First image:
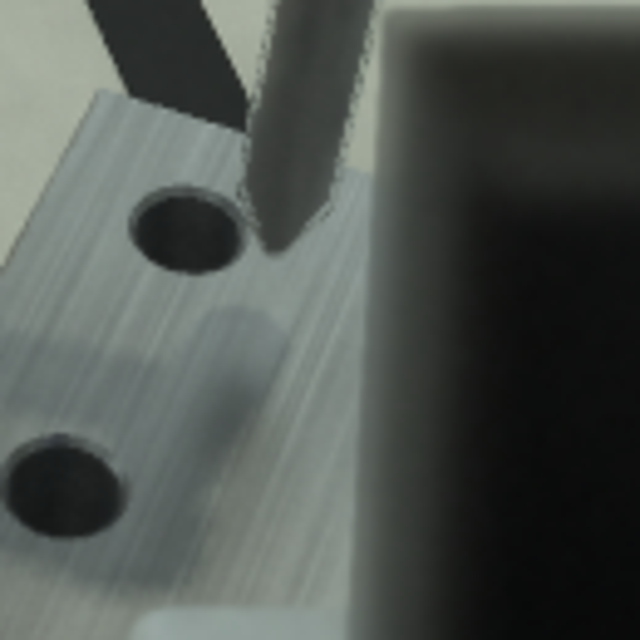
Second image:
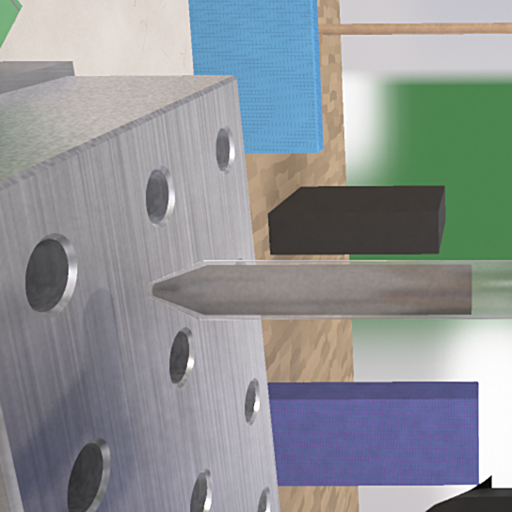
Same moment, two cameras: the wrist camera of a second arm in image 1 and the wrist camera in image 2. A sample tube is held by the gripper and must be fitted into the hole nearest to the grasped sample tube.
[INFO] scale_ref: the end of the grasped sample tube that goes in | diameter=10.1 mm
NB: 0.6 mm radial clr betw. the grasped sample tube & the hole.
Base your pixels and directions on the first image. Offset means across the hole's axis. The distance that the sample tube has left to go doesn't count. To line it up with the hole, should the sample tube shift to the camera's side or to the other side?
the other side

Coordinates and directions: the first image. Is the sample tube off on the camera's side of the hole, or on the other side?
the camera's side

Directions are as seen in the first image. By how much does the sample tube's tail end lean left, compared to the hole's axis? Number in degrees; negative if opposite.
0
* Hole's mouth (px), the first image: [188, 229]
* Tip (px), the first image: [273, 251]
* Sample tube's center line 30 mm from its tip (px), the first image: [319, 34]
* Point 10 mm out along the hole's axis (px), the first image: [200, 163]
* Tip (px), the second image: [150, 289]
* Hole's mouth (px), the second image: [52, 275]
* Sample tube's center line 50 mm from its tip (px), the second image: [439, 289]
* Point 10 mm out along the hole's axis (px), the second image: [117, 274]
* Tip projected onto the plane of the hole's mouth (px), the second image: [96, 290]
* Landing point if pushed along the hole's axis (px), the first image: [260, 311]
